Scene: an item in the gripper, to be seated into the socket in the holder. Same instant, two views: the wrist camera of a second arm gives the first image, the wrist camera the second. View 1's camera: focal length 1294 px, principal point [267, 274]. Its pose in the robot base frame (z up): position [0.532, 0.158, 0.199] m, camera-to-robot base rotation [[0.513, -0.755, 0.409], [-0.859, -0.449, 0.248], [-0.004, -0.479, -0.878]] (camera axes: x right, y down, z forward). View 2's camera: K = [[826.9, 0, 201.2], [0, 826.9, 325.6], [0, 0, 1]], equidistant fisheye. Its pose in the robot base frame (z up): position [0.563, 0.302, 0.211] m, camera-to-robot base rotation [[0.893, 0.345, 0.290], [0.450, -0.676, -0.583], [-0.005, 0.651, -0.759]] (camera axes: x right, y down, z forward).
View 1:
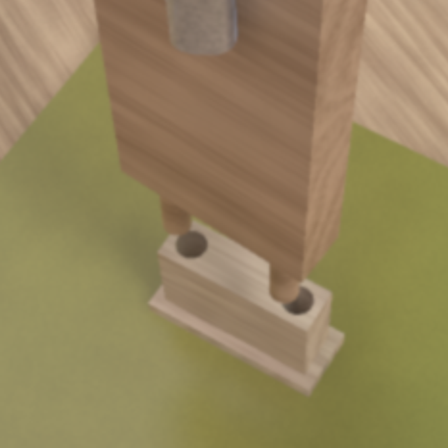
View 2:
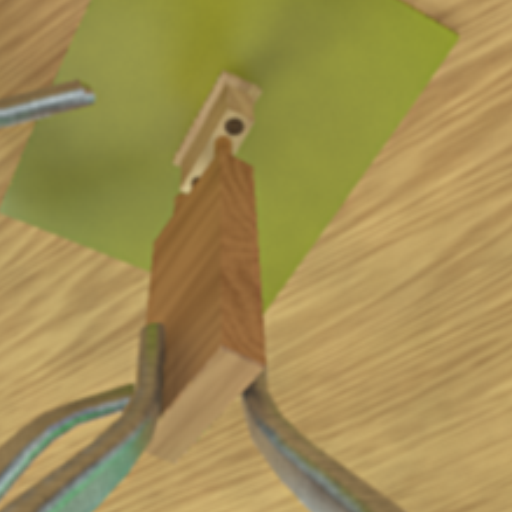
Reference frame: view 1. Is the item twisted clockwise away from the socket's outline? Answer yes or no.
Yes
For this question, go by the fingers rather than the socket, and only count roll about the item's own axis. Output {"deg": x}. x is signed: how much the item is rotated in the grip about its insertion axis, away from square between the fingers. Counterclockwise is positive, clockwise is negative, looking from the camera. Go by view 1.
{"deg": -31}
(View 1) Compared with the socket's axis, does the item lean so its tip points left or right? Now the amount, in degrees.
Left, 1°
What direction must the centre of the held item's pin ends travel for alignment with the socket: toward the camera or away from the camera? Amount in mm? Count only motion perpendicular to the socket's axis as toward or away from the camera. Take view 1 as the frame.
Away, 3.3 mm
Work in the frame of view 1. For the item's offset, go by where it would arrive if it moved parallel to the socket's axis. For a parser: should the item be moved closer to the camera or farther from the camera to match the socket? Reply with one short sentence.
It should be moved farther from the camera.
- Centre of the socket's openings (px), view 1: [243, 272]
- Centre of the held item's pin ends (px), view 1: [229, 258]
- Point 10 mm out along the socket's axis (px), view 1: [242, 239]
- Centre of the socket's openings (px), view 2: [216, 156]
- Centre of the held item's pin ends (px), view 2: [202, 171]
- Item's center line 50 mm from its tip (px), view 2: [199, 300]
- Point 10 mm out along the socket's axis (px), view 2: [216, 175]
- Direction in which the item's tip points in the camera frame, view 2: [0.01, -0.66, 0.75]
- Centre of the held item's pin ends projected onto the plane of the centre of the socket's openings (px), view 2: [202, 150]
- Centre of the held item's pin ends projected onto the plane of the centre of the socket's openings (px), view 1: [231, 291]
